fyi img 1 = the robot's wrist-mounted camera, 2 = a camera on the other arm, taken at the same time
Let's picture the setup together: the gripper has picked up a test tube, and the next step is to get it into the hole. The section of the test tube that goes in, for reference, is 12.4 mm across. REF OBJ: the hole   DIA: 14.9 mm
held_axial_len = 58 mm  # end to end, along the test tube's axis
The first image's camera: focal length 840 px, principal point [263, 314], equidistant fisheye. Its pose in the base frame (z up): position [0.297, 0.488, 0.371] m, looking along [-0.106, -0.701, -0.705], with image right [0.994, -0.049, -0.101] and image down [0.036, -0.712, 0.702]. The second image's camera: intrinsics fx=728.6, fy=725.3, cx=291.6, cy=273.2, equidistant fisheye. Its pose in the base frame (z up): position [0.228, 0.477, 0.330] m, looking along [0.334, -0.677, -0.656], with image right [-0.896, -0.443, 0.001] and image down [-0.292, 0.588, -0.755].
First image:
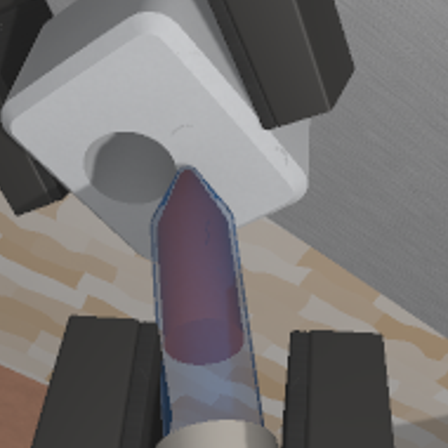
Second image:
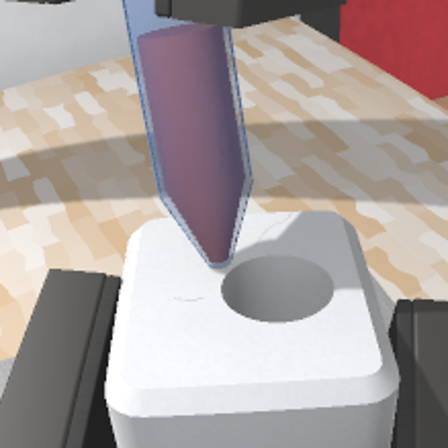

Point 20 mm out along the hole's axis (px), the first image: [106, 260]
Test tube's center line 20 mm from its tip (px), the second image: [194, 123]
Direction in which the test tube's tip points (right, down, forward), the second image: [0.12, 0.89, 0.45]
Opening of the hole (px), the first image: [129, 169]
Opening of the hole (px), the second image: [277, 286]
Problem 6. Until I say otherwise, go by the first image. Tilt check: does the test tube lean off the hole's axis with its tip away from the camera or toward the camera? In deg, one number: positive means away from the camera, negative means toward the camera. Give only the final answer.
-1
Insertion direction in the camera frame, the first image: [0.05, -0.76, 0.65]
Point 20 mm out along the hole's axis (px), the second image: [275, 149]
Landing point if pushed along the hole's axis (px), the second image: [220, 266]
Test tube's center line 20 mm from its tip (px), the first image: [196, 271]
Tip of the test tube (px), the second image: [219, 263]
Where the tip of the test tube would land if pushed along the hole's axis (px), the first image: [187, 170]
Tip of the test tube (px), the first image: [187, 172]
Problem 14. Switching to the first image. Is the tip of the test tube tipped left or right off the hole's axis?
Left
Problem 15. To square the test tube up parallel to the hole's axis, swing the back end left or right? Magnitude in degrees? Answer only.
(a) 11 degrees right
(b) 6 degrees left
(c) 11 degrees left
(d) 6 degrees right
c
